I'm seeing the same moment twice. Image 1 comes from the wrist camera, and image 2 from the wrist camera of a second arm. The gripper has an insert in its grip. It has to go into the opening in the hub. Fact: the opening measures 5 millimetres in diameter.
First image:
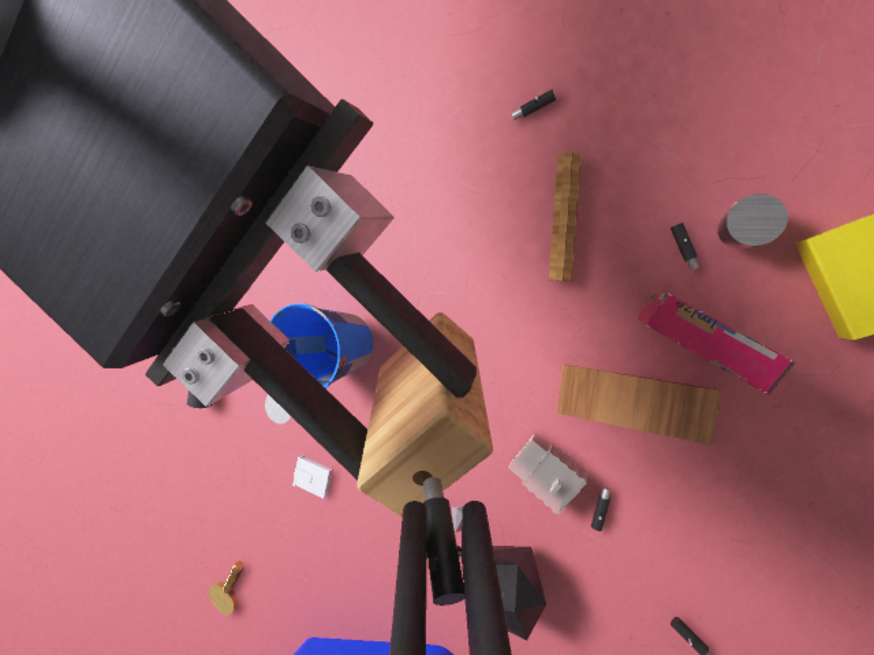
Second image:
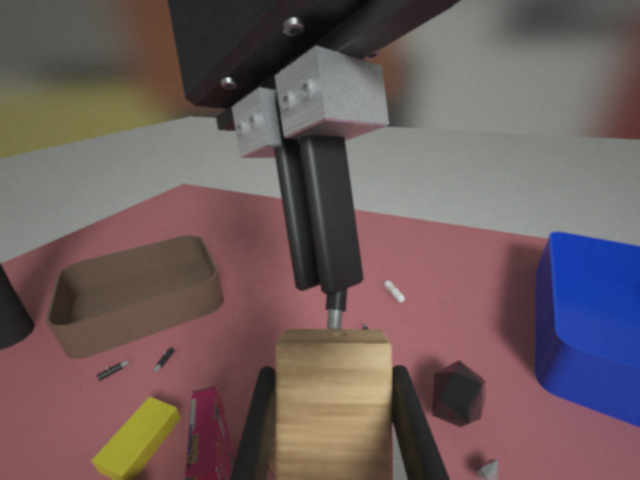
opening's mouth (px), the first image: [422, 478]
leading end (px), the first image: [432, 482]
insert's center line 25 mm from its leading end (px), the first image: [448, 594]
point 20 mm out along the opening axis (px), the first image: [420, 551]
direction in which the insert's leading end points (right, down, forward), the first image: [-0.14, -0.66, 0.74]
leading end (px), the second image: [333, 329]
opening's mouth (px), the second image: [339, 334]
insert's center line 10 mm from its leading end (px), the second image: [336, 297]
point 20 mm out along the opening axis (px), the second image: [338, 269]
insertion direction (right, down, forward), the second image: [0.00, 1.00, -0.03]
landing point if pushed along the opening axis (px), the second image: [333, 333]
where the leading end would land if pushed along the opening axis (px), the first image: [432, 478]

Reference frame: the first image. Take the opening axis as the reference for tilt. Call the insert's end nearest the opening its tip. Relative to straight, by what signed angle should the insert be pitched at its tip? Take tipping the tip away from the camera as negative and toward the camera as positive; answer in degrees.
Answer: -14.9°

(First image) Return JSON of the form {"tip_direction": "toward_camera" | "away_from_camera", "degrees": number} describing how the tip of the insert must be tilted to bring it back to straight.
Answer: {"tip_direction": "away_from_camera", "degrees": 14.9}

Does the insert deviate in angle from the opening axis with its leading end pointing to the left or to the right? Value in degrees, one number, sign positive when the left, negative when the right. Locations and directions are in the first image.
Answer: +8.0

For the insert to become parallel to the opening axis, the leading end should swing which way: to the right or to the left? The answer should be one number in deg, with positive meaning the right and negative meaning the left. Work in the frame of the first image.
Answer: +8.0

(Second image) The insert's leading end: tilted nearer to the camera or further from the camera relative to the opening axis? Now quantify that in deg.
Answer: nearer, 16.1 degrees

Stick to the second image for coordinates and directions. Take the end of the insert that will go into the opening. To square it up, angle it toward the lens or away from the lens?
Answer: Away from the lens
